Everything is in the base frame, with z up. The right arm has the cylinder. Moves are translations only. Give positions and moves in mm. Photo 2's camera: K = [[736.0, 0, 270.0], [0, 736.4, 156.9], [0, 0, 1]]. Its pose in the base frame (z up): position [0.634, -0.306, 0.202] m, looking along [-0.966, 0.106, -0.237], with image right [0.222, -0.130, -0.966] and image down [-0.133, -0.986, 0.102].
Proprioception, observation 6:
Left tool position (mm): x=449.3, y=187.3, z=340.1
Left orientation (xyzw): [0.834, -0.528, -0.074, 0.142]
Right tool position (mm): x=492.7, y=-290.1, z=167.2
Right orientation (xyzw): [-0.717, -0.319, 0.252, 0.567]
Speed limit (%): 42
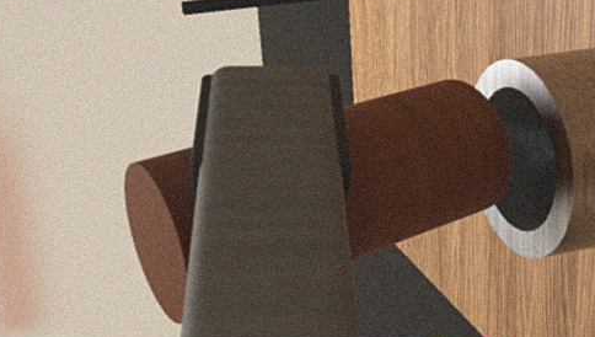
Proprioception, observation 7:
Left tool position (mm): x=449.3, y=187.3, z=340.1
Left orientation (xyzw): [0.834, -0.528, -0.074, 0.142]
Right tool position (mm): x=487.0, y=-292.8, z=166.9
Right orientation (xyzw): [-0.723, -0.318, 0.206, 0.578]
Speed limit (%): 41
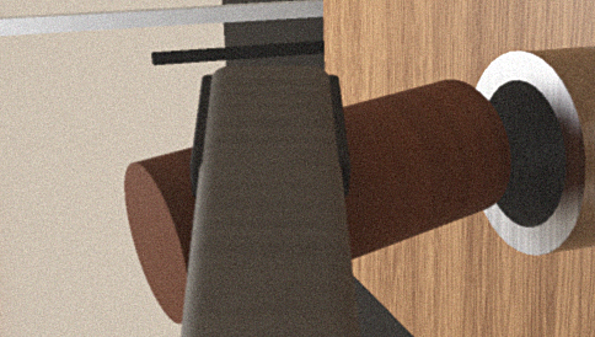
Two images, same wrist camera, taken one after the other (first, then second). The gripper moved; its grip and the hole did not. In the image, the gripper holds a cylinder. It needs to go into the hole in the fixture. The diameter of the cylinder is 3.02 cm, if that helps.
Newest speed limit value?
41%
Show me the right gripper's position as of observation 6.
x=492.7, y=-290.1, z=167.2
